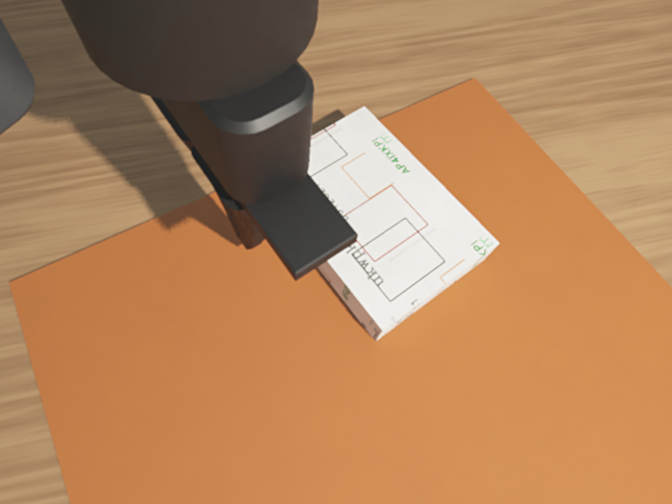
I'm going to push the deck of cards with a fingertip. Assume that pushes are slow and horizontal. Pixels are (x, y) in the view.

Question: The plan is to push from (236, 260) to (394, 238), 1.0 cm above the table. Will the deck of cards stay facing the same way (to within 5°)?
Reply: No.
